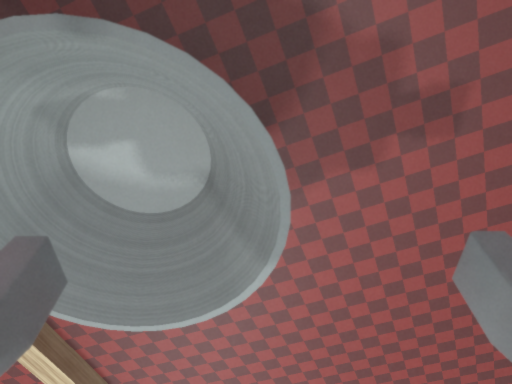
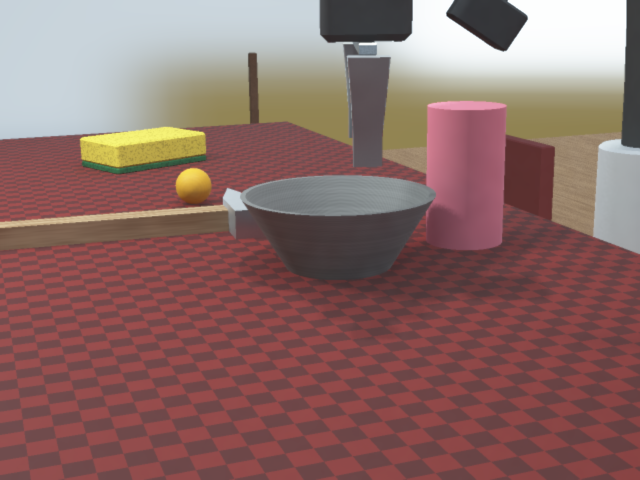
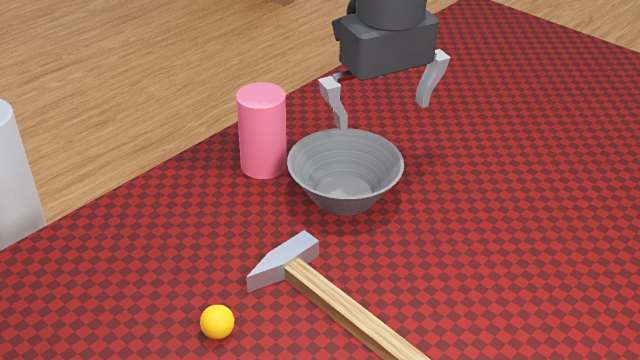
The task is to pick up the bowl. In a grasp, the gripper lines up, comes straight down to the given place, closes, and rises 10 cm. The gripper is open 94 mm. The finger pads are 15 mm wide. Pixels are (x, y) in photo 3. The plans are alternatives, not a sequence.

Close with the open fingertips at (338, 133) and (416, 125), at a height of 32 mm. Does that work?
No.

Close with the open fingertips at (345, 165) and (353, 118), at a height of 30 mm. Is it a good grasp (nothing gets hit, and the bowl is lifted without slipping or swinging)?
No
